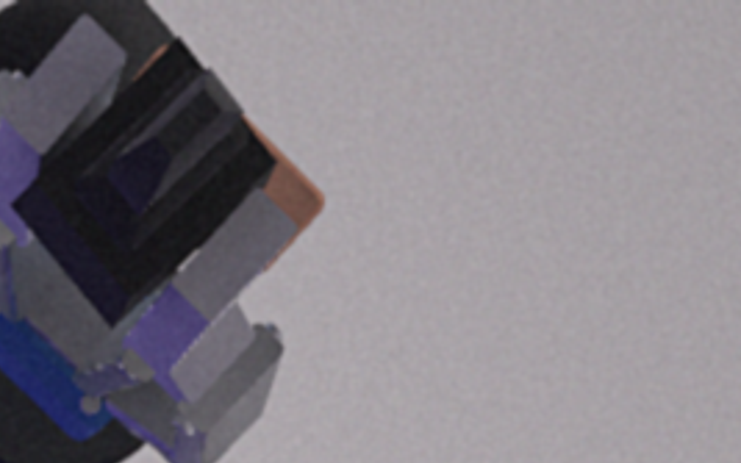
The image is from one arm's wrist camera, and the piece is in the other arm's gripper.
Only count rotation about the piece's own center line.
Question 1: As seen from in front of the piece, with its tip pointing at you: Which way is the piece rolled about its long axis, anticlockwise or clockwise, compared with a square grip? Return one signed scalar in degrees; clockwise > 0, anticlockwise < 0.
5

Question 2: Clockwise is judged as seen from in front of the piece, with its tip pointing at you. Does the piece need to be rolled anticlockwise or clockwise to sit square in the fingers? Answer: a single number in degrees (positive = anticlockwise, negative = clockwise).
5

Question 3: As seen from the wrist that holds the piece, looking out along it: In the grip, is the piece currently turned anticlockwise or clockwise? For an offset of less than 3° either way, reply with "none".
Anticlockwise
